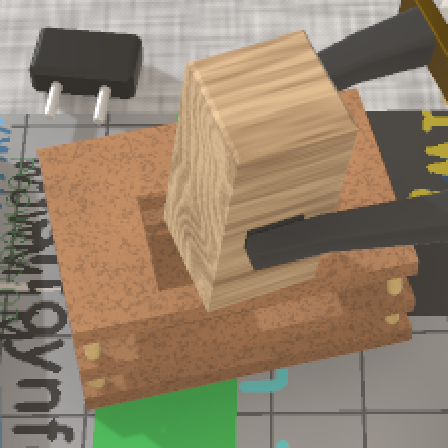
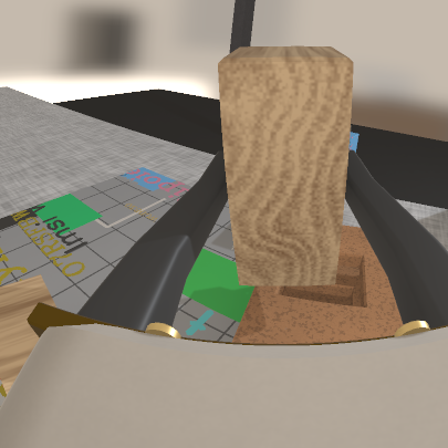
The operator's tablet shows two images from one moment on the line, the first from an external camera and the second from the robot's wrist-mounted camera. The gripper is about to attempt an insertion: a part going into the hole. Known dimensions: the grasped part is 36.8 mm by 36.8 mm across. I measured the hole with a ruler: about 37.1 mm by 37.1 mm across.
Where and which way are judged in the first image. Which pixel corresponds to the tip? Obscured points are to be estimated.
[238, 249]

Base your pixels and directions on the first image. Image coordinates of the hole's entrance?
[205, 231]

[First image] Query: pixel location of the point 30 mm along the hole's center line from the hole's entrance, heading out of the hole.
[202, 176]

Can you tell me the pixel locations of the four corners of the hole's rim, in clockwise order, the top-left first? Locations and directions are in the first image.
[139, 198], [248, 176], [273, 265], [161, 288]

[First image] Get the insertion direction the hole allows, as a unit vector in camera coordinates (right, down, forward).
[-0.01, 0.65, 0.76]

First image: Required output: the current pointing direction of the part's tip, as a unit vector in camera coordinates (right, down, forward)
[-0.15, 0.59, 0.79]

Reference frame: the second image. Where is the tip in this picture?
[287, 256]

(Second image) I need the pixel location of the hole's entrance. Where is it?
[324, 273]

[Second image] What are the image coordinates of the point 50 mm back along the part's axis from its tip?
[286, 151]

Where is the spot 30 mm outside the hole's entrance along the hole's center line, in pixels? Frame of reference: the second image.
[335, 219]

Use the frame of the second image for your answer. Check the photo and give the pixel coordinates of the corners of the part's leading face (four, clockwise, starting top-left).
[250, 232], [323, 231], [331, 284], [242, 285]

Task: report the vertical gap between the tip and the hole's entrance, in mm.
12 mm

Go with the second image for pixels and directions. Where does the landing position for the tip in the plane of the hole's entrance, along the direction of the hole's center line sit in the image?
[284, 276]

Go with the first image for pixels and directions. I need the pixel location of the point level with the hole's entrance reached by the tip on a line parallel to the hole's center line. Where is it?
[239, 270]

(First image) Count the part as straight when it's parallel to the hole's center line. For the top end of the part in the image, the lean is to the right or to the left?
right

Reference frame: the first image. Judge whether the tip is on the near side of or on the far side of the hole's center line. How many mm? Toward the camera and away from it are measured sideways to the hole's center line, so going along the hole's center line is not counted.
near side, 16 mm

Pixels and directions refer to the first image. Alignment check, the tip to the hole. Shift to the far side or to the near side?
far side

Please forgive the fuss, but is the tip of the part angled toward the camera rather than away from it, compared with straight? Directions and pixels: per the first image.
No

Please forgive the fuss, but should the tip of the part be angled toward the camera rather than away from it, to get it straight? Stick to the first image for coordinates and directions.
Yes

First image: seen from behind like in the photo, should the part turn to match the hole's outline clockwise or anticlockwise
clockwise

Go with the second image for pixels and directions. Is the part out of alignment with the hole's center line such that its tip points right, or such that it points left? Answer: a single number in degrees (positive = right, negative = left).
5

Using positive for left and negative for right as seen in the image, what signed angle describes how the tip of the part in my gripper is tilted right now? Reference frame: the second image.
-5°
